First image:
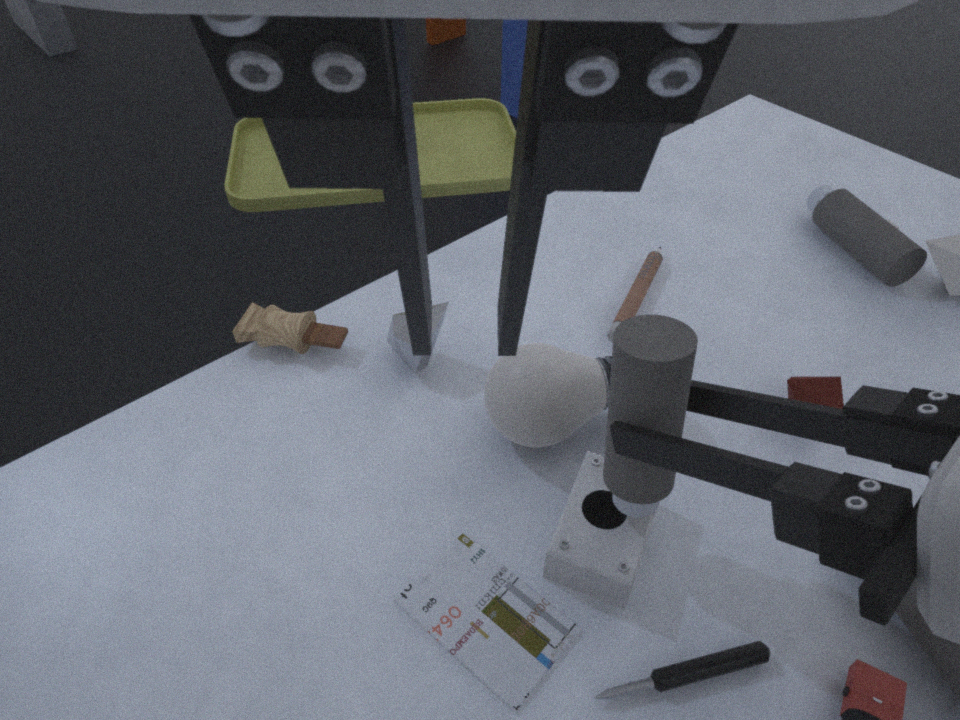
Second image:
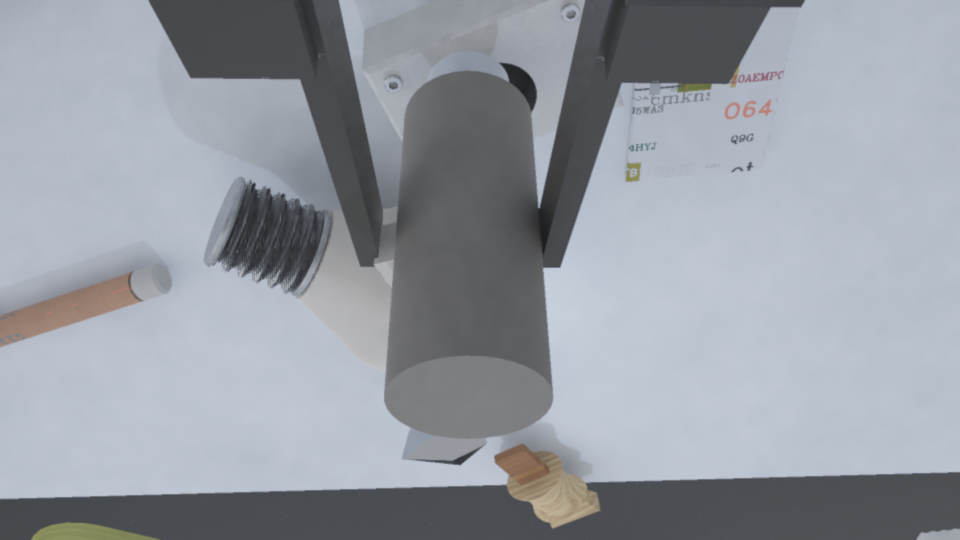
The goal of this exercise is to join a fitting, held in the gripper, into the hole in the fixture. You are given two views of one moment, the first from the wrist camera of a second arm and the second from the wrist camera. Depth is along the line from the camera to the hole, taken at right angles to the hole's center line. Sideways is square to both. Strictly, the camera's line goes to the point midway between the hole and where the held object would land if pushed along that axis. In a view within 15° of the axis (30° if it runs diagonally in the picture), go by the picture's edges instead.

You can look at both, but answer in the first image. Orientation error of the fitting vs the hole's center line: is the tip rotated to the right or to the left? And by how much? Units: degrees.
6 deg right
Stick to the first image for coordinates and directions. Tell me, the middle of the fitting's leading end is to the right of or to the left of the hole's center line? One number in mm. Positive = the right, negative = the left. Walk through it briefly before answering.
Tip at (635, 500), hole at (604, 509)
Gap along the axis ≈ 7.5 mm
Pushed straight in, it lands at (632, 510)
Its miss has a component of 27.3 px to the right
Scale that way ≈ 2.48 px/mm
Offset = 27.3 / 2.48 = 11.0 mm
Answer: 11.0
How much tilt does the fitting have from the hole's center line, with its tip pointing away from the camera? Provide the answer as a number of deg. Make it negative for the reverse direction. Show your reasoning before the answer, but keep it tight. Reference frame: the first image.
Tip at (635, 500)
50 mm back along its center line: (646, 407)
If it were straight, that would be at (658, 422)
The difference has a component of 13.1 px further from the camera
At about 2.07 px/mm, that's 13.1 / 2.07 = 6.3 mm
Its tail end leans asin(6.3 / 50) = 7° that way, so its tip points nearer to the camera
Answer: -7
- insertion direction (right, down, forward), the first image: [-0.01, 0.70, 0.72]
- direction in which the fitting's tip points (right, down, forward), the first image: [0.05, 0.80, 0.60]
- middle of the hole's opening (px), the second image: (498, 98)
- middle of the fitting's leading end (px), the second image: (468, 83)
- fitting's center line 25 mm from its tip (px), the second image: (468, 160)
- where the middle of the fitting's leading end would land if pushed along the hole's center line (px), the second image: (465, 67)
